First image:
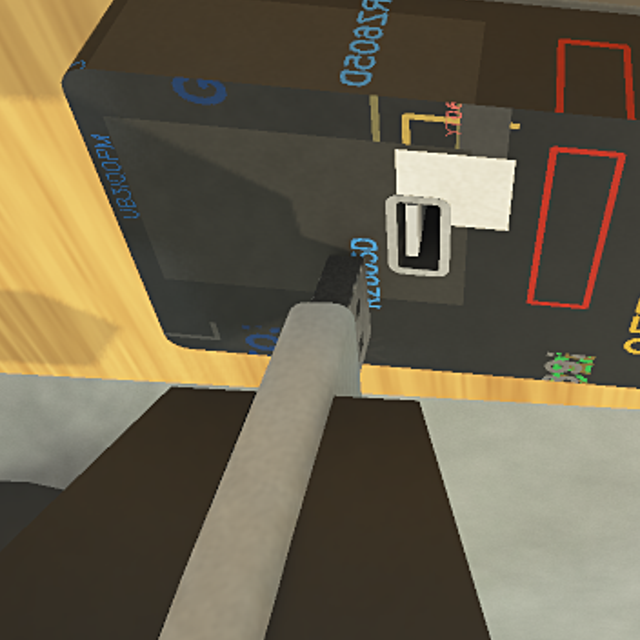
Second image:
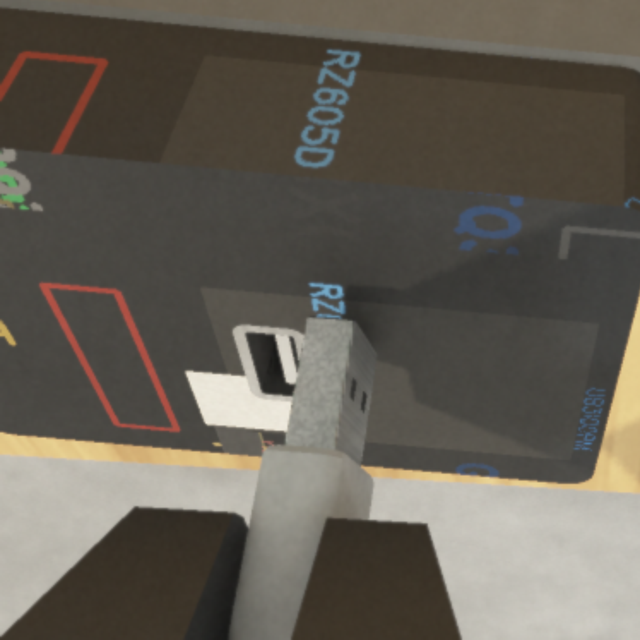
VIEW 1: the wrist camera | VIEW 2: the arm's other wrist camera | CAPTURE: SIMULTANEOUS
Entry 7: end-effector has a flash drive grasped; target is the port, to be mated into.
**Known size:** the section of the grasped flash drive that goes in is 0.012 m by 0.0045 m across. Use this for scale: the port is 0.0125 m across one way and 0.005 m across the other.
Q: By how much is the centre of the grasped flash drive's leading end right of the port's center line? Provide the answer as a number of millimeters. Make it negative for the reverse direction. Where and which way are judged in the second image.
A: +5.7

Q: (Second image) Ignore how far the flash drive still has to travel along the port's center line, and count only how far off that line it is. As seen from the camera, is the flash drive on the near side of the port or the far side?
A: near

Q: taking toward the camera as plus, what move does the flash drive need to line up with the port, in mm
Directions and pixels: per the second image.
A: -11.8 mm

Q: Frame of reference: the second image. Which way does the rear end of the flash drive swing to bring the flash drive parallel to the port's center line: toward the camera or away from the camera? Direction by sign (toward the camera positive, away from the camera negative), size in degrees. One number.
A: +16.8

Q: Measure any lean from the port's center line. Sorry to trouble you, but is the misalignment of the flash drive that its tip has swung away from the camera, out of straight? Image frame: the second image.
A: No

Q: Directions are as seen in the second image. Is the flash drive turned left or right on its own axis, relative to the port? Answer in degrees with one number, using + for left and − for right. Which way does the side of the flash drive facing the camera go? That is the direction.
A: +4.0
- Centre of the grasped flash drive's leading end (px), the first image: (350, 294)
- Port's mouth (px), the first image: (418, 237)
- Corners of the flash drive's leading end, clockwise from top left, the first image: (328, 254), (365, 255), (371, 332), (336, 331)
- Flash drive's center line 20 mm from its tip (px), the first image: (310, 419)
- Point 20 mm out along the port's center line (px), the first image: (391, 397)
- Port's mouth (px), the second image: (277, 365)
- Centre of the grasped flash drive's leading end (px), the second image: (344, 335)
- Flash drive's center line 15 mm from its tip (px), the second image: (318, 496)
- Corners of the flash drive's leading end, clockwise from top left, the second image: (306, 314), (355, 318), (378, 353), (334, 349)
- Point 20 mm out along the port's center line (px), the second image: (226, 554)
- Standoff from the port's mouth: 1.9 mm
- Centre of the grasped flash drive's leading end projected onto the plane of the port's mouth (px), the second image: (348, 318)
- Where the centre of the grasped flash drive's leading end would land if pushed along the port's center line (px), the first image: (353, 281)
